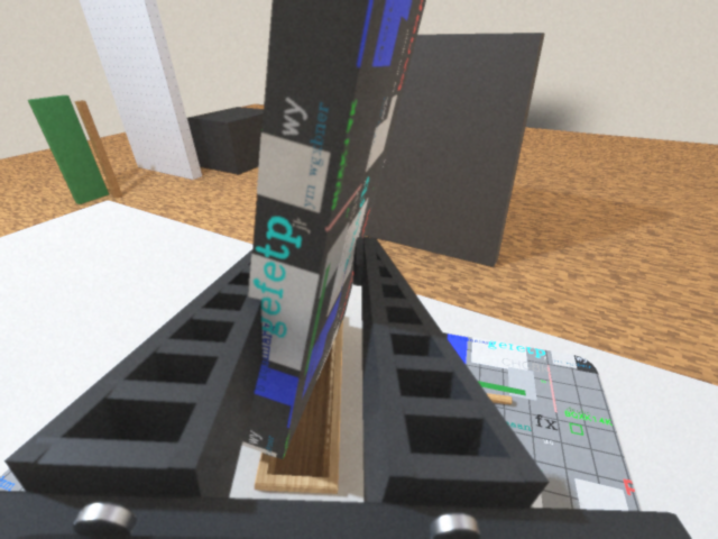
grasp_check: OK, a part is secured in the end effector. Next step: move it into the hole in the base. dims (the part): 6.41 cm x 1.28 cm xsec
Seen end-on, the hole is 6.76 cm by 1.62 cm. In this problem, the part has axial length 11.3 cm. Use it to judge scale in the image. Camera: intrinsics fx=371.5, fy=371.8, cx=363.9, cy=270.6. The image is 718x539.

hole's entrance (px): [310, 375]
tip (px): [302, 365]
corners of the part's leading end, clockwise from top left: [315, 305], [345, 315], [282, 459], [236, 443]
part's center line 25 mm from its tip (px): [314, 307]
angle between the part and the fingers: 91°
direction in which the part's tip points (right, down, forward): [-0.22, 0.82, 0.52]
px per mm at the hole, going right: 3.0
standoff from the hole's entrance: 3 mm
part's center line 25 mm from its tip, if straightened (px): [308, 307]
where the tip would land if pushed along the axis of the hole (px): [301, 372]
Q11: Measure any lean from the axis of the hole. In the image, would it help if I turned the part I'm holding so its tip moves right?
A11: Yes
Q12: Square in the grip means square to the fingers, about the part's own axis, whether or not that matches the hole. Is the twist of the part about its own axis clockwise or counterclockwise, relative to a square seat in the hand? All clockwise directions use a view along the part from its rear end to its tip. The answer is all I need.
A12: clockwise
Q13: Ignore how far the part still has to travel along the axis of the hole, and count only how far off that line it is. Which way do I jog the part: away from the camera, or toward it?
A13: toward
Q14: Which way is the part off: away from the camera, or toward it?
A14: away
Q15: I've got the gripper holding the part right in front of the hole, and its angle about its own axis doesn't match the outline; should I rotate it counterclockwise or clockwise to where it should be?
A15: Rotate it 14° counterclockwise.
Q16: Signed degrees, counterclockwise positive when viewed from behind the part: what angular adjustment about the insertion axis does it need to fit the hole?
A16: +14
